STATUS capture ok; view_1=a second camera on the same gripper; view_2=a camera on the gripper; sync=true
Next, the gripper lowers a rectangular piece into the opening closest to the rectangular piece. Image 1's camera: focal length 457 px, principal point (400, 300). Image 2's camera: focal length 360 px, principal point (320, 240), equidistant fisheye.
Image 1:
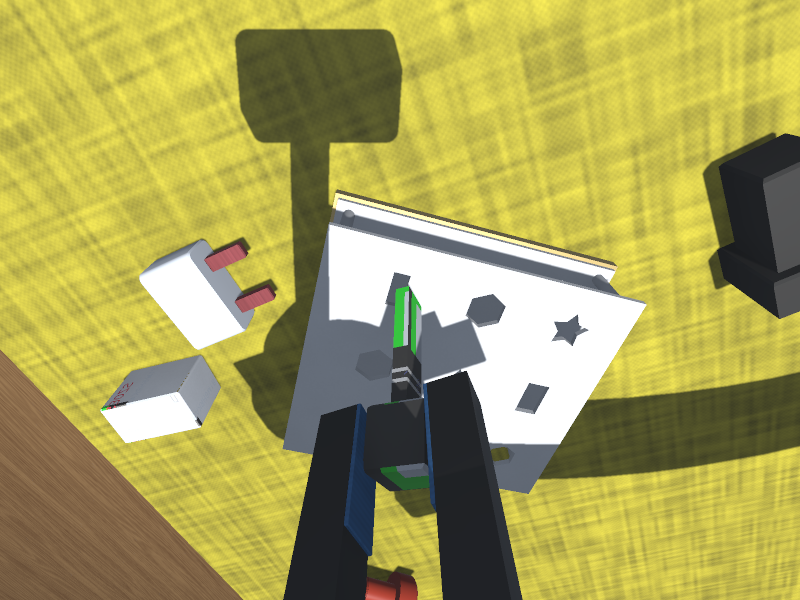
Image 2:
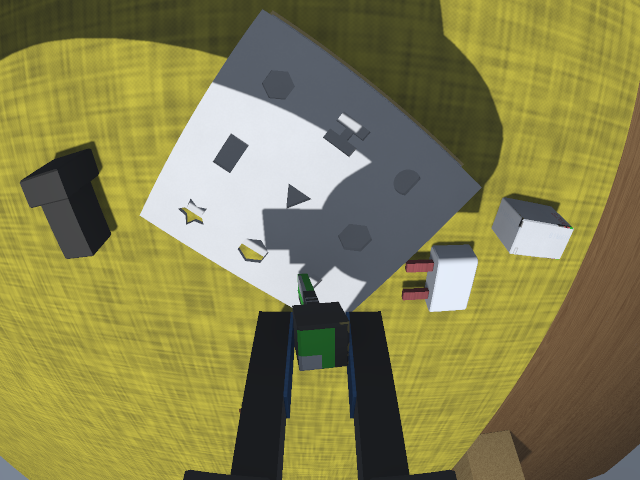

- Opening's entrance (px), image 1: (397, 290)
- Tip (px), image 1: (408, 298)
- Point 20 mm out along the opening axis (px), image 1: (397, 318)
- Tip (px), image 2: (302, 285)
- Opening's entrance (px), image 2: (309, 285)
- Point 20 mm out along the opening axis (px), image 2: (308, 311)
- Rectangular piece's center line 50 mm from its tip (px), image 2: (317, 329)
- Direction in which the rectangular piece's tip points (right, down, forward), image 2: [-0.16, -0.21, 0.96]
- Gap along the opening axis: 3.7 mm
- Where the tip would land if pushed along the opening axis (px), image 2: (303, 281)
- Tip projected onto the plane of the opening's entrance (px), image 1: (408, 293)
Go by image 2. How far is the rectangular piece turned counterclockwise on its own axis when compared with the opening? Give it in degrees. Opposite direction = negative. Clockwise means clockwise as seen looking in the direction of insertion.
+37
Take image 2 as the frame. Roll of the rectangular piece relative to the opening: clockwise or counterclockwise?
Counterclockwise
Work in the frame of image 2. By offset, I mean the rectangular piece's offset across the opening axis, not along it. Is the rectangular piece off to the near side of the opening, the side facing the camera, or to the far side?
near
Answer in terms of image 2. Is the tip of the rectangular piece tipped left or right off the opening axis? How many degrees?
Left, 8 deg
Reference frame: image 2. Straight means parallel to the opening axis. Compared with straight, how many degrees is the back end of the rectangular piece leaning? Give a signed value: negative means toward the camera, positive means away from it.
-20°
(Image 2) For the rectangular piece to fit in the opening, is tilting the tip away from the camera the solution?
No
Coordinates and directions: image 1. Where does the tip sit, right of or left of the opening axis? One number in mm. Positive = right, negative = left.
+4.1
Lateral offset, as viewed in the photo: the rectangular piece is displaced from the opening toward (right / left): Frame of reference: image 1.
Right
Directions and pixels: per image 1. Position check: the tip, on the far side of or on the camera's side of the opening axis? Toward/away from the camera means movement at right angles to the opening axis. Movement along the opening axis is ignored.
Far side
